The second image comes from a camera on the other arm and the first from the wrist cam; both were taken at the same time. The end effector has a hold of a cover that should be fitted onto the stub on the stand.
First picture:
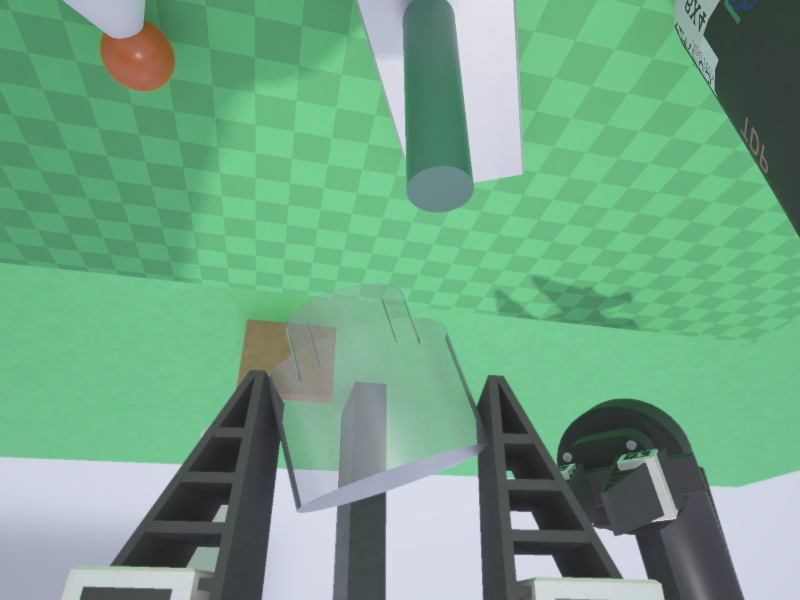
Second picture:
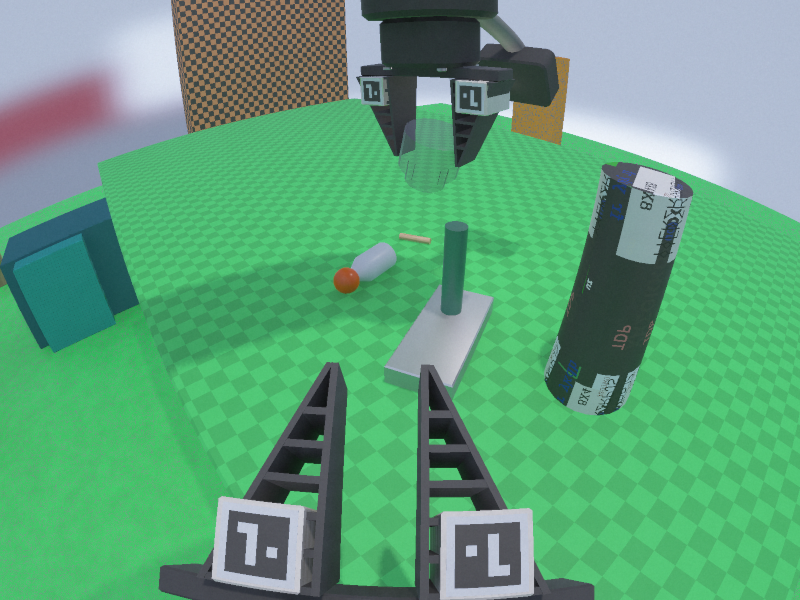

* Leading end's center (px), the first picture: (346, 313)
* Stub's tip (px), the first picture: (440, 190)
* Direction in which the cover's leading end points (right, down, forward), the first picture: [-0.31, -0.86, 0.40]
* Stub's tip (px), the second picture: (456, 226)
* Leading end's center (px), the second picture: (424, 180)
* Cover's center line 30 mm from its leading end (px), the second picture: (435, 138)
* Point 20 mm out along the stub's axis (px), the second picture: (458, 196)
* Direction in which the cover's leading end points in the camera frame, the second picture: [-0.16, 0.62, 0.77]
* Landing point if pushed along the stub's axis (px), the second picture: (424, 221)
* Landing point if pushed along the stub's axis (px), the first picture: (351, 210)
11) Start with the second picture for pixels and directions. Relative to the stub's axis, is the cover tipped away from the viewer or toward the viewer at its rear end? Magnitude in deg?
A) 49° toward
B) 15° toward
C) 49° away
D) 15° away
B
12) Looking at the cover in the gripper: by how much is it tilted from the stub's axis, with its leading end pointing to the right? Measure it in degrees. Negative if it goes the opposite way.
-11
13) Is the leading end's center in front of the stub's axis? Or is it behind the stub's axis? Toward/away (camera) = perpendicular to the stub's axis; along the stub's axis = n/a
Behind
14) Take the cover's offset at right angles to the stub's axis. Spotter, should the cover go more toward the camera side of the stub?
Yes
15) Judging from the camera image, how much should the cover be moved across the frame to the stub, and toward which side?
20.5 mm toward the right
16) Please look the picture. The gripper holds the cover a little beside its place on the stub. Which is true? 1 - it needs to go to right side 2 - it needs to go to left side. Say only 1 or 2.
1
